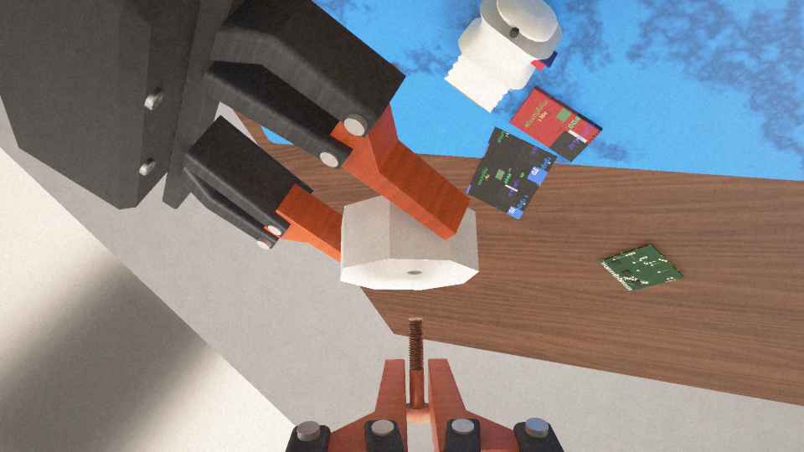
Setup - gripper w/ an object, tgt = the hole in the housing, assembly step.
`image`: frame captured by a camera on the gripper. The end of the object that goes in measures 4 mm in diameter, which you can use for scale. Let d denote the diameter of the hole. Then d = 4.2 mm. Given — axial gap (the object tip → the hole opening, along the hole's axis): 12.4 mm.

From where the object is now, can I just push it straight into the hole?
No. Tilt the object's tail end 16° towards the camera, pivoting on its leading end. Then push it straight in.
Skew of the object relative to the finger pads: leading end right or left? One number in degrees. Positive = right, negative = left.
0
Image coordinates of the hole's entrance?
(414, 272)
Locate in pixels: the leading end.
(415, 318)
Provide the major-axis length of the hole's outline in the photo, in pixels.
15
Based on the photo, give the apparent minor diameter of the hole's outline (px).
4
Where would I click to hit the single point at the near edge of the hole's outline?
(414, 270)
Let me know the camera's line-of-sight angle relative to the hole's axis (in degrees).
77
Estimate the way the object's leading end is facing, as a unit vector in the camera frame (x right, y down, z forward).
[-0.02, -1.00, 0.04]
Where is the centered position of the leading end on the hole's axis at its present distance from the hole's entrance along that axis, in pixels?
(415, 318)
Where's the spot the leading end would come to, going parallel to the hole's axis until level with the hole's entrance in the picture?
(414, 272)
